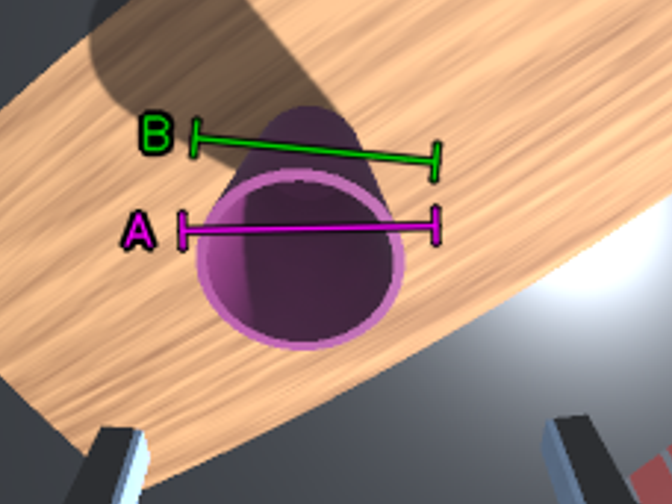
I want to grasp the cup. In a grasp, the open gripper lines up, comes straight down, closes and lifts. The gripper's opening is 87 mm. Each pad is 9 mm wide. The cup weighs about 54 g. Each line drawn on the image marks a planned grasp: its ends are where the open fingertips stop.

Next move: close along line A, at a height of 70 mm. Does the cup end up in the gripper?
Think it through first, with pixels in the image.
Open fingertips: (182, 230) and (435, 225)
Way in: clear.
The fingers overlap it by 25 mm from their tips.
Width at the pads: 63 mm
Once gripped, the pads press on it head-on.
Weight: about 54 g
Center of mass: (305, 200), 2 mm horizontally from the middle of where it's gripped
The pads can hold that.
Answer: Yes
